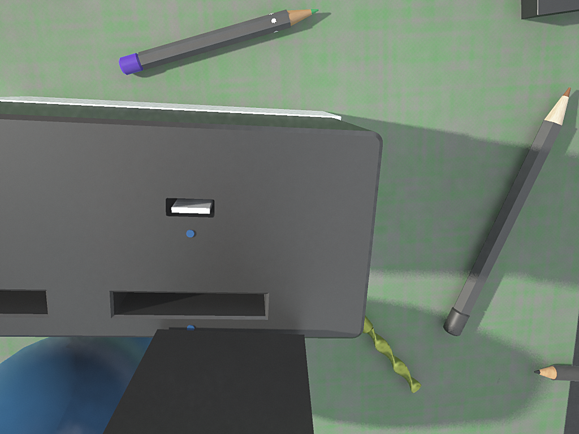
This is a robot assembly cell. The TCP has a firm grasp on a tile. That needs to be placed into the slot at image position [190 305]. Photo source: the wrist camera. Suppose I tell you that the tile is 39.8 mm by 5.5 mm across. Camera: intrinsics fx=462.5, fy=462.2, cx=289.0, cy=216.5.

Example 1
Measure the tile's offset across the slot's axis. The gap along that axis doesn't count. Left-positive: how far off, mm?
-12.4 mm

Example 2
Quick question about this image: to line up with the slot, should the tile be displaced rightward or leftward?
It should be displaced leftward.

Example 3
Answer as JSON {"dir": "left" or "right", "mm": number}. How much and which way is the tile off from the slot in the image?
{"dir": "right", "mm": 12.4}

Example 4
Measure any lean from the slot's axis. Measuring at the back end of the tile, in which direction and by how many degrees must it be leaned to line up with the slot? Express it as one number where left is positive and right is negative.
-4°

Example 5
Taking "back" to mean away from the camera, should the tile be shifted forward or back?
forward
